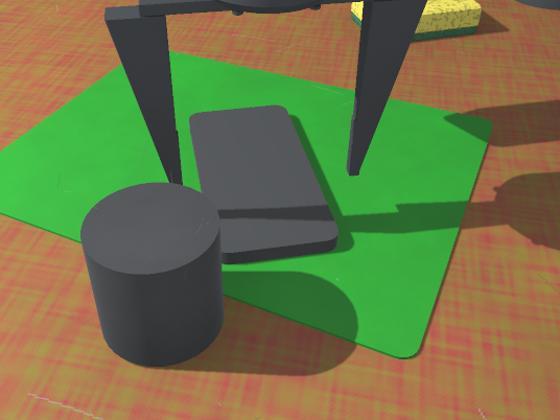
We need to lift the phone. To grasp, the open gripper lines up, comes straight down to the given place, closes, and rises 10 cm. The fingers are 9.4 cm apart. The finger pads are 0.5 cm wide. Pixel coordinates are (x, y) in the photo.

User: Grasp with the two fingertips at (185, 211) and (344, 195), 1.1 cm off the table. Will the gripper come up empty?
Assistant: Yes
